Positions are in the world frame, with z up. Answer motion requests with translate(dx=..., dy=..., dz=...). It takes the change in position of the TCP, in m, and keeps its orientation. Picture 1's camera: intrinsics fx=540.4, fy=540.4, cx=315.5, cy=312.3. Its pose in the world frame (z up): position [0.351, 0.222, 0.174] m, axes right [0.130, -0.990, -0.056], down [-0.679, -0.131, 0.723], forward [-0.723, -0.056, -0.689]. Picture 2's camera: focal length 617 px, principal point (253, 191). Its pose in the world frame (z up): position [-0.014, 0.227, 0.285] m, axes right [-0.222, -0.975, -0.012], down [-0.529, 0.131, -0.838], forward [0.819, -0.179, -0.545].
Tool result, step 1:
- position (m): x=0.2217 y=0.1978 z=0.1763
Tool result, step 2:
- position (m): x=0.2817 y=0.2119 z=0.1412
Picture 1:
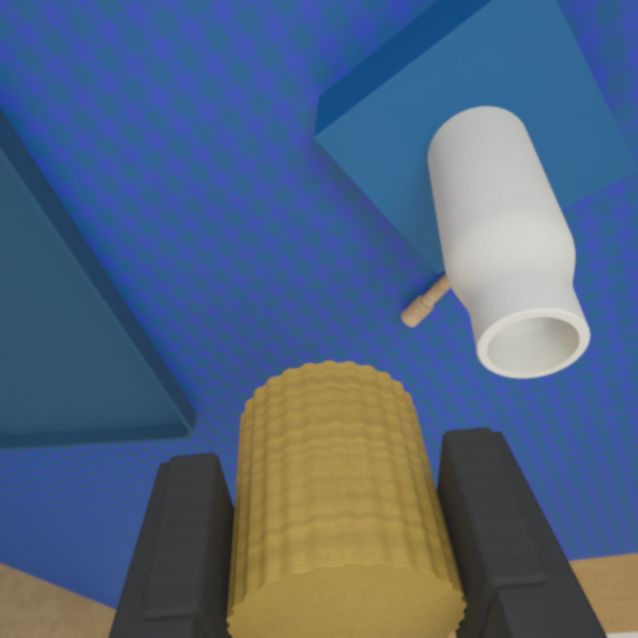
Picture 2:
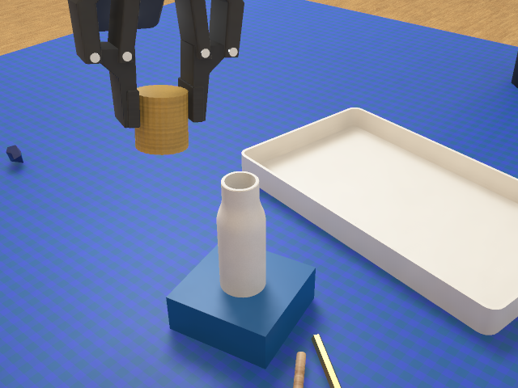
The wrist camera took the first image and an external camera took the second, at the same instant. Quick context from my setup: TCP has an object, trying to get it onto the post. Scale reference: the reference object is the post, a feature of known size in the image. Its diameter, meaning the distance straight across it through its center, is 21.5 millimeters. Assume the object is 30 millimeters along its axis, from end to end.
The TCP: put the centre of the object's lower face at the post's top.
translate(dx=-0.0033, dy=-0.0409, dz=-0.0257)
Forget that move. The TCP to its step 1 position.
translate(dx=-0.0600, dy=-0.0141, dz=0.0351)
